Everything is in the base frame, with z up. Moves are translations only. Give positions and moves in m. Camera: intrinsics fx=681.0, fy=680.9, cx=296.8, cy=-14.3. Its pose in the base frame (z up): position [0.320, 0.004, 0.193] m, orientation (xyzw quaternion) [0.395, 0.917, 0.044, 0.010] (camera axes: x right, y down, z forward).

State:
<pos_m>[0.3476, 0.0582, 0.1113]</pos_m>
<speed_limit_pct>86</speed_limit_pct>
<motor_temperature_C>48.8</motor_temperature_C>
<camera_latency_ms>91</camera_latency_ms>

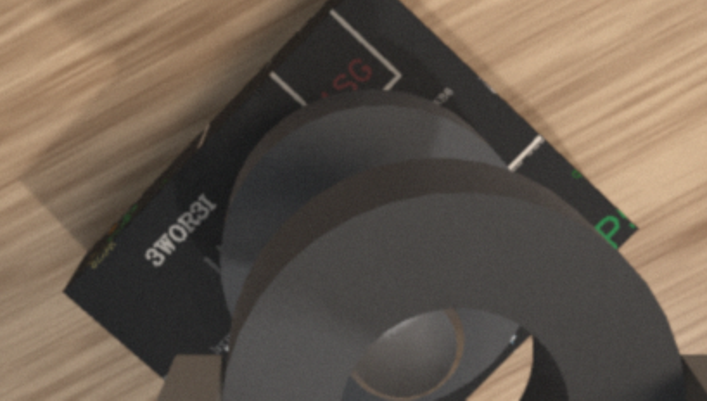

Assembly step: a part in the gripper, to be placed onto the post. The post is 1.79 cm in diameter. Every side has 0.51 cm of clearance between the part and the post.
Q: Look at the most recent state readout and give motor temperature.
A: 48.8 C
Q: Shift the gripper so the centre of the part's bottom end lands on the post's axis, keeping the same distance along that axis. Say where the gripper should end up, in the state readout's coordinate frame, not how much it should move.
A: [0.3502, 0.0556, 0.1113]
